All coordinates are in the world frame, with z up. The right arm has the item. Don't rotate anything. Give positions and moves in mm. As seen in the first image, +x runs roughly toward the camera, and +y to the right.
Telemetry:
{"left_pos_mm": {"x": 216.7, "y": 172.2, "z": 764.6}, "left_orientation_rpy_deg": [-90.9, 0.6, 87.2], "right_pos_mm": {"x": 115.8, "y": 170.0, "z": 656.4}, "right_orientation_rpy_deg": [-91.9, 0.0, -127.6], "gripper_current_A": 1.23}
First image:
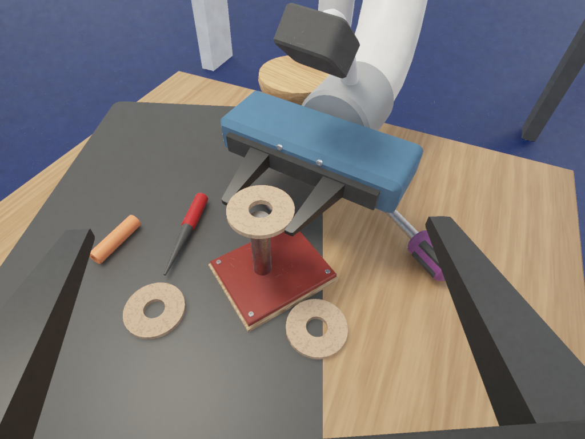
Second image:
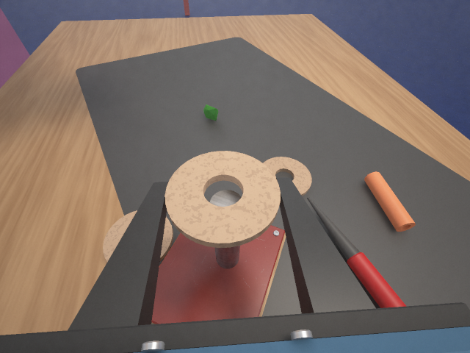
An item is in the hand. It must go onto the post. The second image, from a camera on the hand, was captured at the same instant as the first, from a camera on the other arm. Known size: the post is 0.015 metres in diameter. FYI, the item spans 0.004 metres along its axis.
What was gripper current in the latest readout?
1.23 A

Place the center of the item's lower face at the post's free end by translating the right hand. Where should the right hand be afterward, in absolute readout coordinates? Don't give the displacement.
{"x": 115.4, "y": 168.8, "z": 650.0}

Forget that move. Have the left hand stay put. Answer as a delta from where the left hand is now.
{"x": 0.0, "y": 0.0, "z": 0.0}
